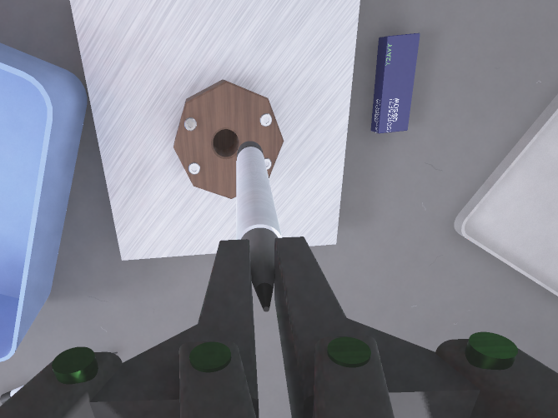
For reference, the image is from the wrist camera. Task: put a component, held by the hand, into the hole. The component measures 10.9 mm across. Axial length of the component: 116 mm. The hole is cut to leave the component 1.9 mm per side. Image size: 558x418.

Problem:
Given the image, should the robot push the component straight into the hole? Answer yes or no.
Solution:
No. Swing the component's back end 6 deg to the right and 2 deg toward the top of the picture, pivoting on its leading end. Shift the component 4.9 mm to the left and 5.5 mm toward the bottom of the picture. Then slide it straight in.

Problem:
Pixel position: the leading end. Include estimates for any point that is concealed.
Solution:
(249, 154)

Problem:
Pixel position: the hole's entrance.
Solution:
(226, 143)

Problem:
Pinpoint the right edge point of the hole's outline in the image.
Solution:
(239, 143)

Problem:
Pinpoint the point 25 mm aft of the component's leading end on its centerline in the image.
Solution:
(251, 170)

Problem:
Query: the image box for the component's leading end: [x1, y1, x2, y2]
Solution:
[239, 143, 260, 165]

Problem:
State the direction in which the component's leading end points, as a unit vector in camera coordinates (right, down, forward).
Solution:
[0.01, -0.55, 0.84]

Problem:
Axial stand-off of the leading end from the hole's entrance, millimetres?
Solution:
Unclear from nearly end-on: roughly 47 to 73 mm. A look from the side would help.

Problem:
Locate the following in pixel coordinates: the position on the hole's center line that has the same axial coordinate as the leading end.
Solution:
(238, 168)

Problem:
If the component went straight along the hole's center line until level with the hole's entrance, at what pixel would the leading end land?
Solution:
(234, 132)
